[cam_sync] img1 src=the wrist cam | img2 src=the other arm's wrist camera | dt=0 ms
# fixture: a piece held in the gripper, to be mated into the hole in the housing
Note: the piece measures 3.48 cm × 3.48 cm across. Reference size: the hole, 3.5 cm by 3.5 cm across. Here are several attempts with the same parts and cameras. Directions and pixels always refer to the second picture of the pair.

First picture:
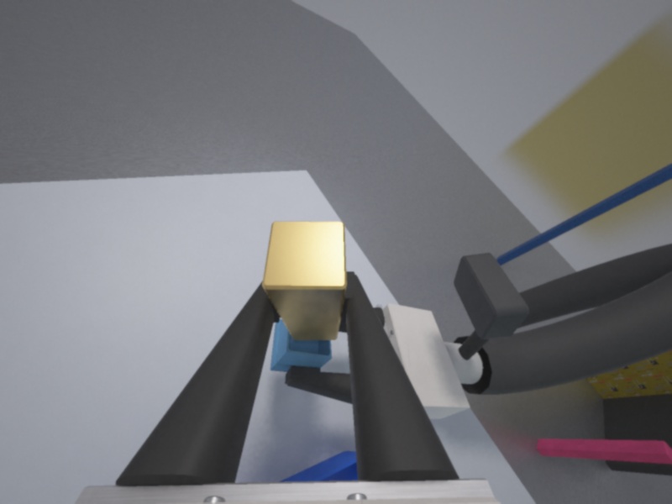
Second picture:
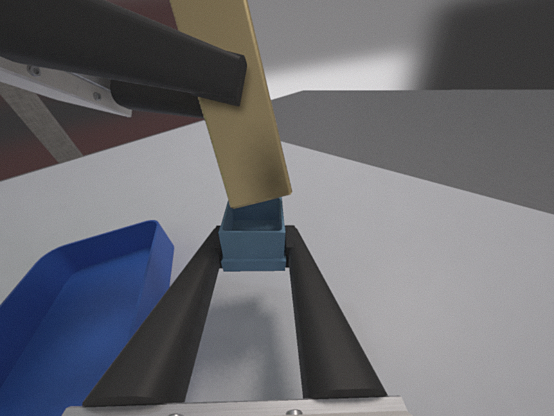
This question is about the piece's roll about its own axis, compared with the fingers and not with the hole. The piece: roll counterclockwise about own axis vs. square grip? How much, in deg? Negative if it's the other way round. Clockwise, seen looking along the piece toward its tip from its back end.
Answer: 0
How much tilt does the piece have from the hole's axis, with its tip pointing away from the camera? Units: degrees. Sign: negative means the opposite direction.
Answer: -28
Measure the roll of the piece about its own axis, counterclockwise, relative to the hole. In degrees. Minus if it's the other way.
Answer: 0
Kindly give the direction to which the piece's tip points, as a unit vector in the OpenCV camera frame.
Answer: [0.24, 0.96, 0.17]

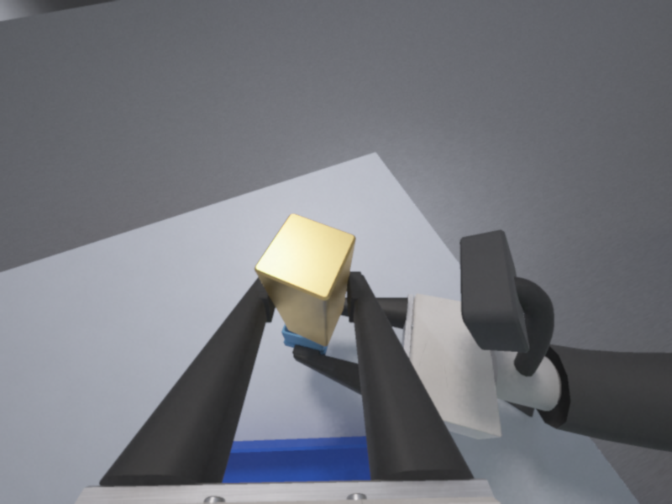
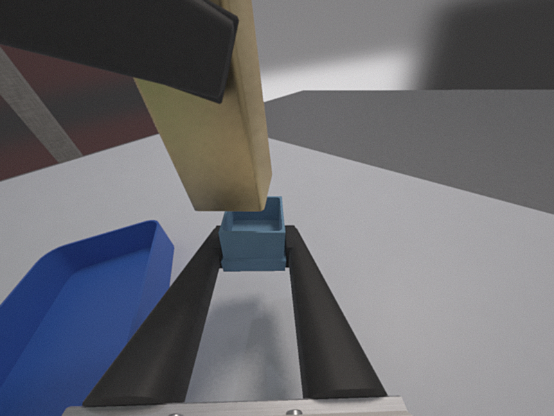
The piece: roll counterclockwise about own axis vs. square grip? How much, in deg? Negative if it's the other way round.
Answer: -23
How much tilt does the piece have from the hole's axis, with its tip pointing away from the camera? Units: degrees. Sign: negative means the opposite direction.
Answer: 2
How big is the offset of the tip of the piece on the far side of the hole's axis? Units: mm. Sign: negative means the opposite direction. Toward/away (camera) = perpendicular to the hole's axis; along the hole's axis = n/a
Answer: -9
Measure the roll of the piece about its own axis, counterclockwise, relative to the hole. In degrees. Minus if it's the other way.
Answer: -8
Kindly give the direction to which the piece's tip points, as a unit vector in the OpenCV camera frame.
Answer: [0.09, 0.76, 0.64]

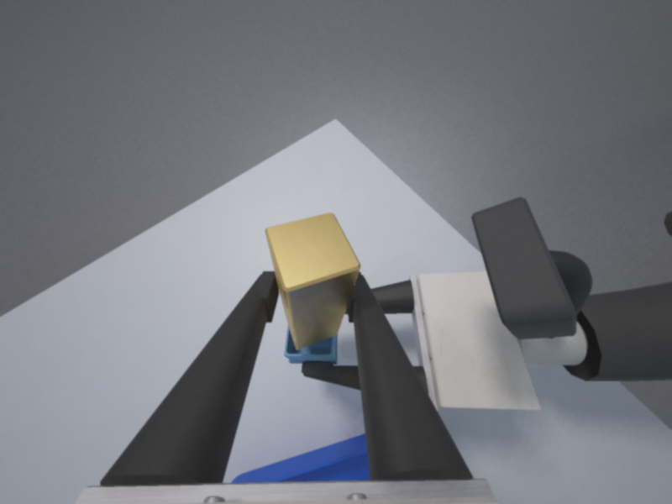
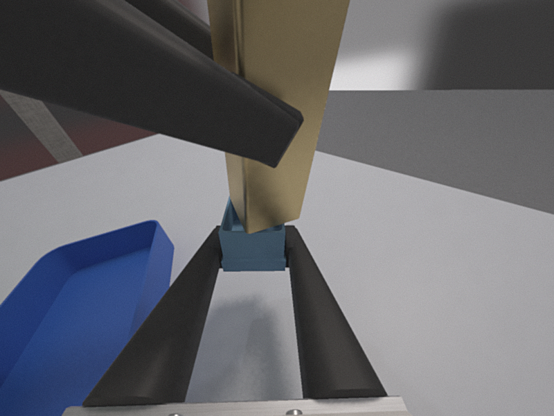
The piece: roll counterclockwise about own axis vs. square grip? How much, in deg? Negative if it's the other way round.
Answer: 22
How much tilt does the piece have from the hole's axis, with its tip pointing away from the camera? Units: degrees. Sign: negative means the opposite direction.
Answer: 8
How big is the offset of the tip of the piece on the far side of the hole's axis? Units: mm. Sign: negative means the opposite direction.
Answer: -1
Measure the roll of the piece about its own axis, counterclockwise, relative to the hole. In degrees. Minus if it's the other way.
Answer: 23
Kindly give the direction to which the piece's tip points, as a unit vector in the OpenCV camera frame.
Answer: [-0.08, 0.71, 0.70]

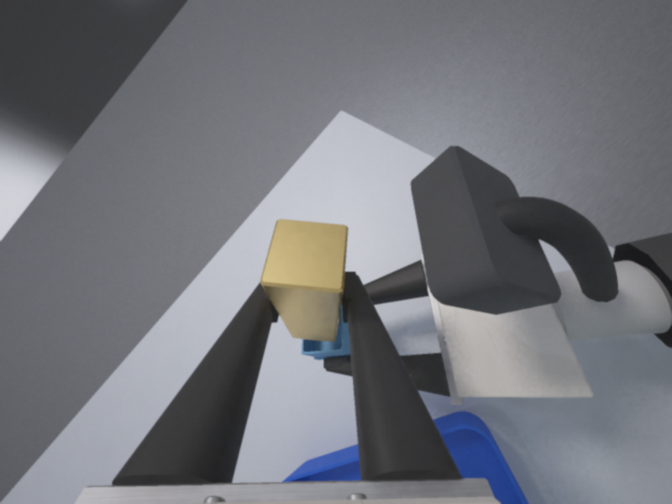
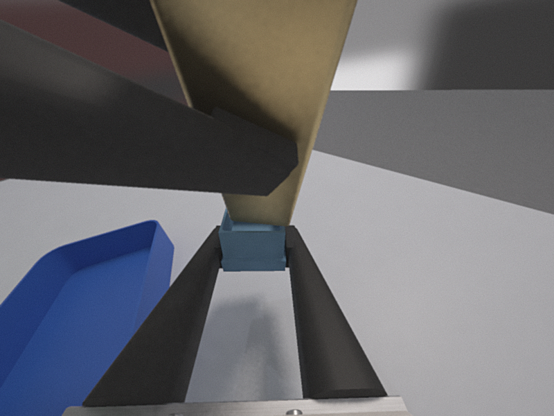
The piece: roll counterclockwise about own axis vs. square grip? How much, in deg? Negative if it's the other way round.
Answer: -6
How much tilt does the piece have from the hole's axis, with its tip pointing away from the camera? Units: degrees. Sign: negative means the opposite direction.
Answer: 26
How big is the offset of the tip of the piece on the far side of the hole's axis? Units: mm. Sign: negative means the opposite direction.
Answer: -1
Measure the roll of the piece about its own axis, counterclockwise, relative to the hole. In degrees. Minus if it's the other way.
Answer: -6
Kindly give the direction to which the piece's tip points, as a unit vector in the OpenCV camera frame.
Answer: [-0.06, 0.45, 0.89]
